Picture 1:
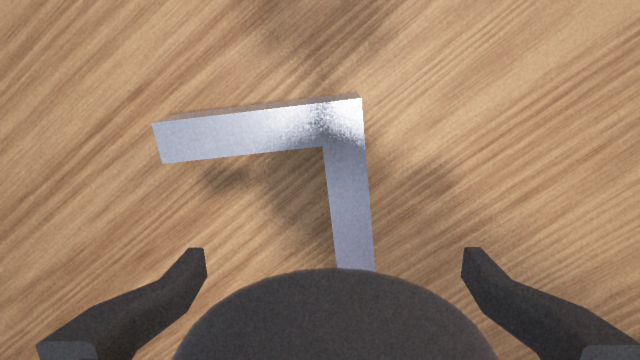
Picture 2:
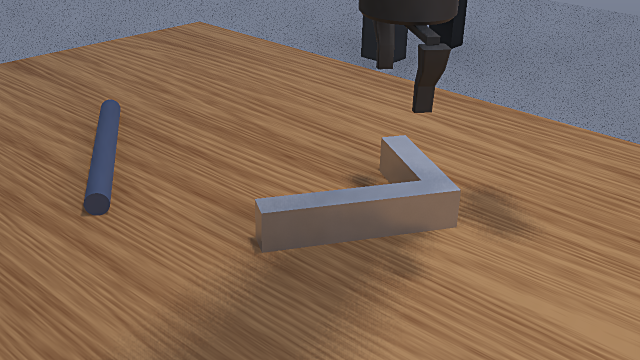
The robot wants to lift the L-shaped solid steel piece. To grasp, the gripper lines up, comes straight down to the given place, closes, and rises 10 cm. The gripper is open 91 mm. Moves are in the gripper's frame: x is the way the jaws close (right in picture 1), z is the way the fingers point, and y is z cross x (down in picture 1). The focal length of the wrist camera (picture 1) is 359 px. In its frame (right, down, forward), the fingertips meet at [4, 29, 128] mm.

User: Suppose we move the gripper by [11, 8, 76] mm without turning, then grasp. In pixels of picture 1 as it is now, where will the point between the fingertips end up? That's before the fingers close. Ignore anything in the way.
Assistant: [352, 201]

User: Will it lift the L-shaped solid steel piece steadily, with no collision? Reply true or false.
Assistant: false

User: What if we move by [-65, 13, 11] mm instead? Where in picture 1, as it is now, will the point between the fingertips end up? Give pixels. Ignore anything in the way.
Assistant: [172, 277]

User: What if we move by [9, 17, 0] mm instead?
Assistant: [356, 304]
